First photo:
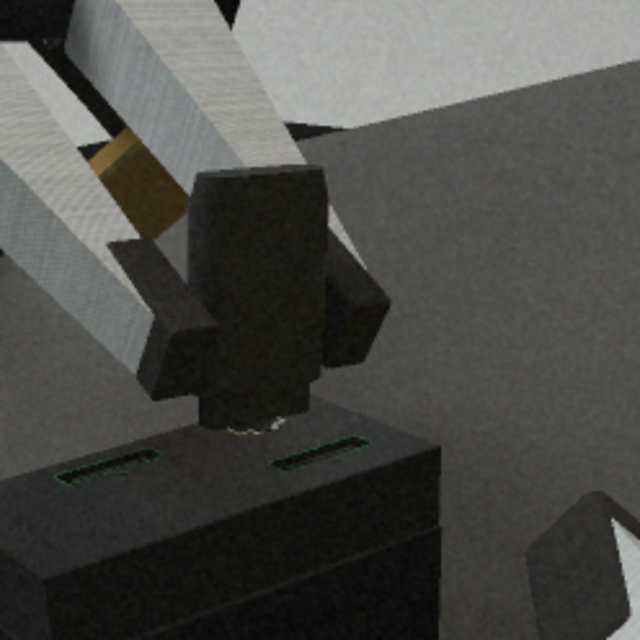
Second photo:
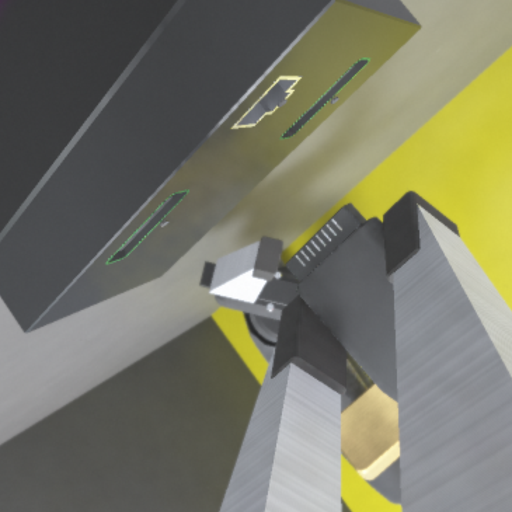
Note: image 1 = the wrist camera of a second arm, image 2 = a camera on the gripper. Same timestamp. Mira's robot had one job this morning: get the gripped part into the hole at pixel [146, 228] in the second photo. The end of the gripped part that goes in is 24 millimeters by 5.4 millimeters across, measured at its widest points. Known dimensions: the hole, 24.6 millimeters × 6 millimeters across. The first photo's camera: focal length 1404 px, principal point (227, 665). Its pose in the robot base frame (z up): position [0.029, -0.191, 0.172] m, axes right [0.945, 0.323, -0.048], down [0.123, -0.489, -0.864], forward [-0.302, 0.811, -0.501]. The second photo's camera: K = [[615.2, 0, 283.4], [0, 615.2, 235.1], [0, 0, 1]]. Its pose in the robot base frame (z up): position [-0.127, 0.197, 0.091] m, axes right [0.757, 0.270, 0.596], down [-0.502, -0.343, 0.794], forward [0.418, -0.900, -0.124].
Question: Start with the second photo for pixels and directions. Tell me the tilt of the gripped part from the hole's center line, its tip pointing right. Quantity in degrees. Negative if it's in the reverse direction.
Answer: -4
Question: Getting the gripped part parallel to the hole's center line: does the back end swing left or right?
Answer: Left
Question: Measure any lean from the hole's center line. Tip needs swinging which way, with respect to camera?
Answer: Toward the camera.
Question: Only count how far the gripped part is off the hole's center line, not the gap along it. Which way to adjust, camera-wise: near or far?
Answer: Near.
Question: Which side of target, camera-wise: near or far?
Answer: Far.
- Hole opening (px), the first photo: (109, 465)
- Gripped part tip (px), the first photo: (254, 418)
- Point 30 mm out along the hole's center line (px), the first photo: (97, 332)
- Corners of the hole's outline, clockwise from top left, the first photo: (54, 476), (149, 448), (164, 455), (68, 484)
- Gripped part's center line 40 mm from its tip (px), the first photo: (259, 206)
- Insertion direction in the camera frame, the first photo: [0.05, 0.86, 0.50]
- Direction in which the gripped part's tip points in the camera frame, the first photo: [-0.02, 0.89, 0.46]
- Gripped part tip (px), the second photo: (316, 234)
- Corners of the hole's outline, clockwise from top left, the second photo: (171, 194), (189, 190), (124, 257), (105, 263)
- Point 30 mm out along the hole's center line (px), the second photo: (230, 344)
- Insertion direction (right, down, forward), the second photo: [-0.60, -0.79, 0.12]
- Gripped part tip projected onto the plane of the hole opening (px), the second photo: (271, 174)
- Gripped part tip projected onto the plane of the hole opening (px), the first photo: (258, 510)
